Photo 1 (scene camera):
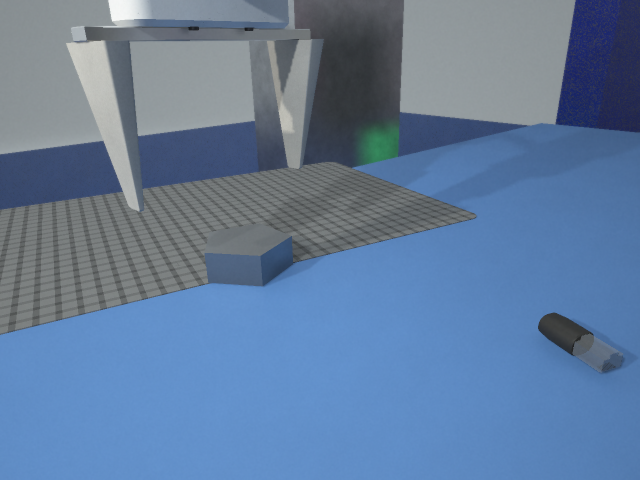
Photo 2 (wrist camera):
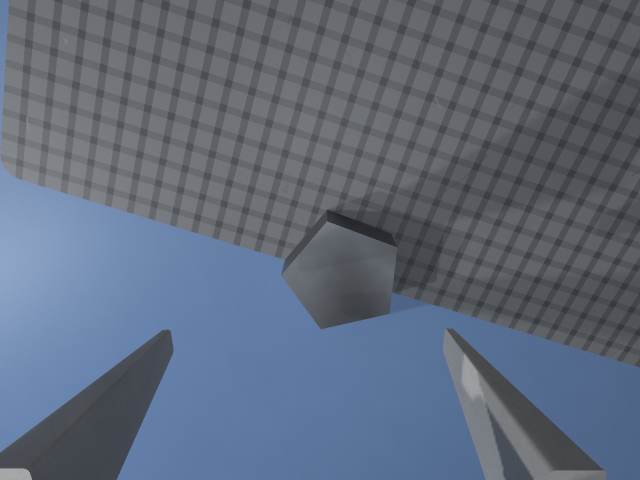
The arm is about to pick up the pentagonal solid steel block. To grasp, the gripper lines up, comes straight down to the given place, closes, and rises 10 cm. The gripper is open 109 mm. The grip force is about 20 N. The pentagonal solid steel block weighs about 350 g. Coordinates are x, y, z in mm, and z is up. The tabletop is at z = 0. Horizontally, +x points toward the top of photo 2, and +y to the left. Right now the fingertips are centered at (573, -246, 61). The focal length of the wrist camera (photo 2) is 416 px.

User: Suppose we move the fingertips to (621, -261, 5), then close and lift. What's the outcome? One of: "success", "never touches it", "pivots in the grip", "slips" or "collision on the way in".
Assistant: never touches it

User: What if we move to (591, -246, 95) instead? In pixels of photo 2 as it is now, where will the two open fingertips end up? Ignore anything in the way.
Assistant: (126, 353) and (479, 351)

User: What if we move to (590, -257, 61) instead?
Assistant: (193, 303) and (475, 302)

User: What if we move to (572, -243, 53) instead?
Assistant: (173, 332) and (431, 330)

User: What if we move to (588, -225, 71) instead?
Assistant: (102, 321) and (397, 319)
